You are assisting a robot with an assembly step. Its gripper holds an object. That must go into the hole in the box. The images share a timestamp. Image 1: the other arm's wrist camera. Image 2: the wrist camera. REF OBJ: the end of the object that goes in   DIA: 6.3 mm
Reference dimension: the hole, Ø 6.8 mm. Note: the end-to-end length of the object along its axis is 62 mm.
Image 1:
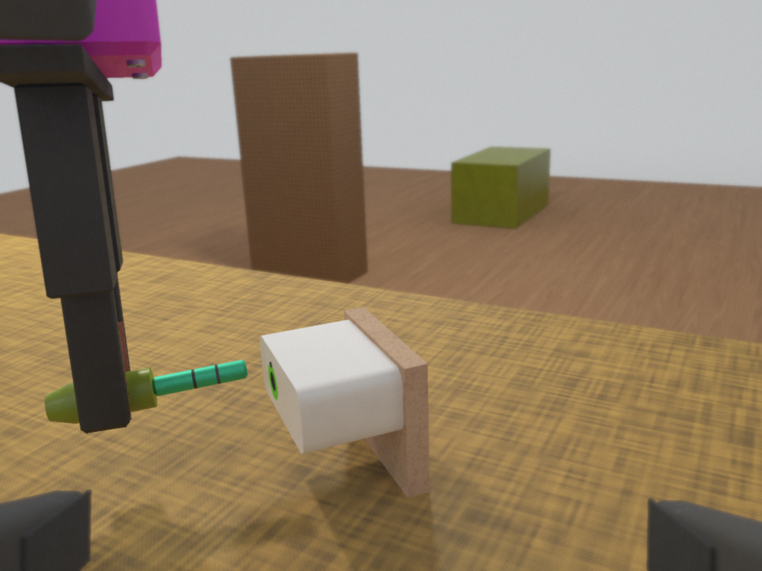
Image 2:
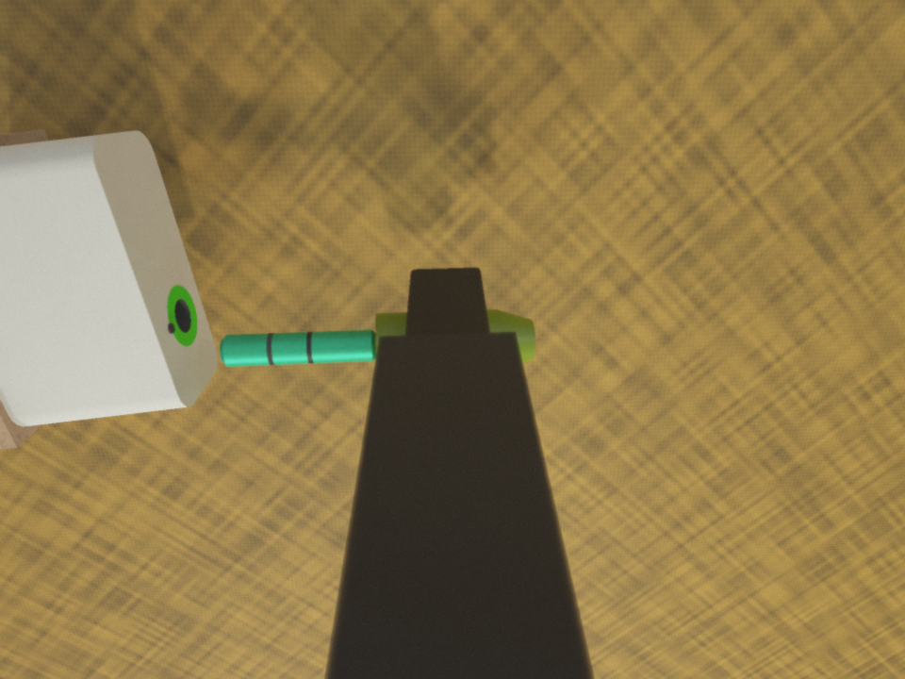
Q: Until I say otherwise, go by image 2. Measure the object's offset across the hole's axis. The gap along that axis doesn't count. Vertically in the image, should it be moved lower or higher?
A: Higher

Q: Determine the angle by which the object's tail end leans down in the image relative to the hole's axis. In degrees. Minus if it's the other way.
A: +5.0

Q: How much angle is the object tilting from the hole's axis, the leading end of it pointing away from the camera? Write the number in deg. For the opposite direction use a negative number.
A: -5.4
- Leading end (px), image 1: x=246, y=368
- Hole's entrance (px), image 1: x=273, y=381
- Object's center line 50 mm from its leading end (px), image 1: x=87, y=400
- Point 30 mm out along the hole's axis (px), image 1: x=179, y=401
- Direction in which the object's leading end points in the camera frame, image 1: [0.96, -0.17, 0.23]
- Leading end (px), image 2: x=222, y=350
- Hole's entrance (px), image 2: x=183, y=315
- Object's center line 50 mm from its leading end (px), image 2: x=475, y=341
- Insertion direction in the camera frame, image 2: [-0.99, 0.12, 0.00]
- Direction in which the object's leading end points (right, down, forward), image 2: [-0.99, 0.04, -0.10]
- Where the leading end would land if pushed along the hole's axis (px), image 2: x=187, y=355
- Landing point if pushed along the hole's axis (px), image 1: x=267, y=364
